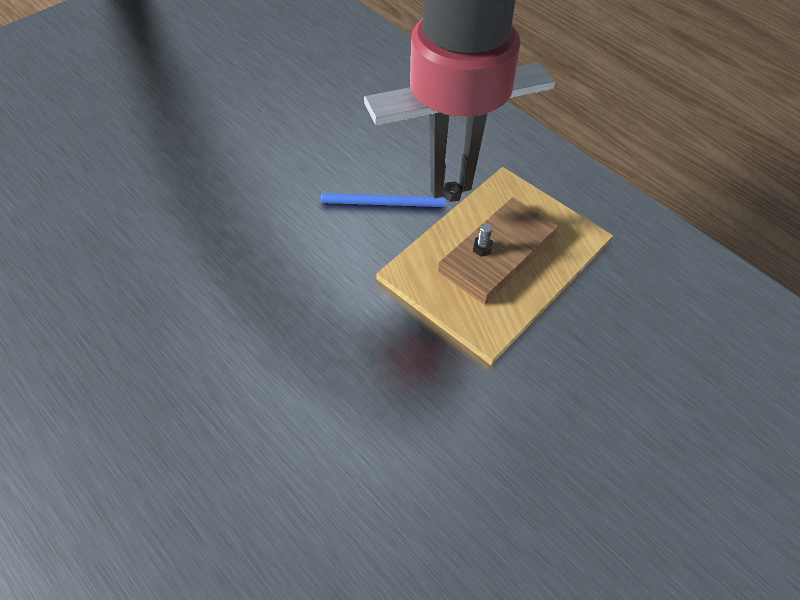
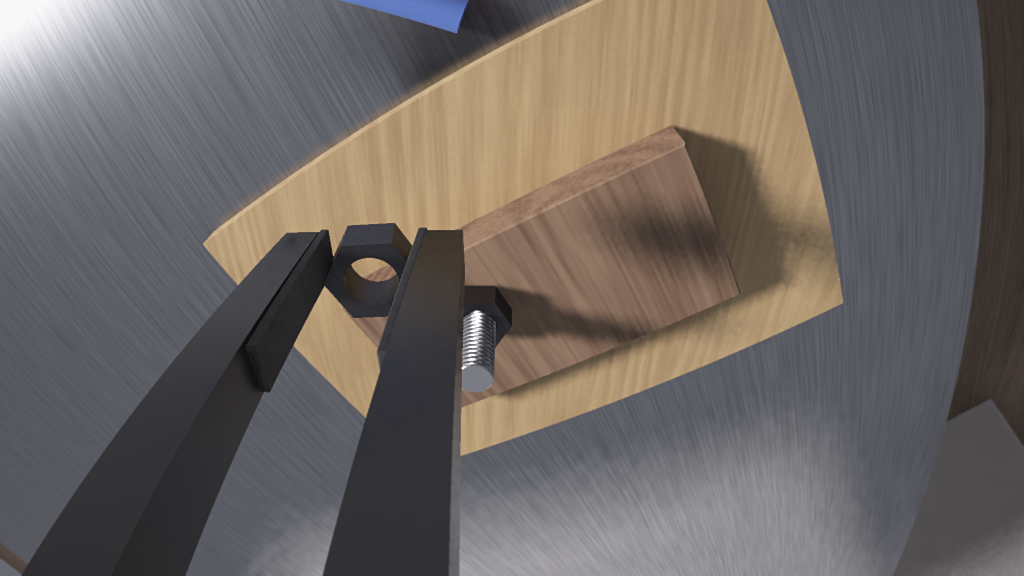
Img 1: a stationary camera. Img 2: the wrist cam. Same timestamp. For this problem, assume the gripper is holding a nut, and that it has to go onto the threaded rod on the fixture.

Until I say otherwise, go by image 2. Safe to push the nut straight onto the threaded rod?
No. Swing the nut's rear end 6° left and 3° farther from the camera, pivoting on its leading end. Move the nut 21.1 mm right and 26.9 mm farther from the camera. Then guide it straight on.
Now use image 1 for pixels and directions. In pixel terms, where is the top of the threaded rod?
(486, 227)
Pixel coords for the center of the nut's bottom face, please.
(451, 195)
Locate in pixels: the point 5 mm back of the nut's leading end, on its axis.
(453, 190)
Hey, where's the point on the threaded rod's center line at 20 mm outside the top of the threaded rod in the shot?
(490, 207)
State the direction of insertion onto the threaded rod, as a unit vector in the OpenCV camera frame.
[-0.03, 0.59, 0.81]
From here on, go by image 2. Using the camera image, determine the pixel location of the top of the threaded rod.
(474, 379)
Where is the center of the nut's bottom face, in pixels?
(375, 259)
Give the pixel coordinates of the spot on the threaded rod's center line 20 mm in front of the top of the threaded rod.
(467, 460)
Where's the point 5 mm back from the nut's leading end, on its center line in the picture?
(372, 275)
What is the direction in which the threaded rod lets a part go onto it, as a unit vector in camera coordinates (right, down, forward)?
[0.00, -0.57, 0.82]
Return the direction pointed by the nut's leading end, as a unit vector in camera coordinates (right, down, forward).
[-0.11, -0.54, 0.83]
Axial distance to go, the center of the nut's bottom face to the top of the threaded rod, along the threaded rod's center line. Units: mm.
4.9 mm
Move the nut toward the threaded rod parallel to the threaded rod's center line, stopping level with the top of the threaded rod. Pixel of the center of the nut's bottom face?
(382, 243)
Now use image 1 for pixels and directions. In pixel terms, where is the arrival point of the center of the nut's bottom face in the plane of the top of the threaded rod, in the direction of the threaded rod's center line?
(451, 200)
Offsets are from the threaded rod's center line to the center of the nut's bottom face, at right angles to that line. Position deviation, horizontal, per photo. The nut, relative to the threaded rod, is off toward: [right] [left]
Left
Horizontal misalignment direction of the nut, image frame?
left
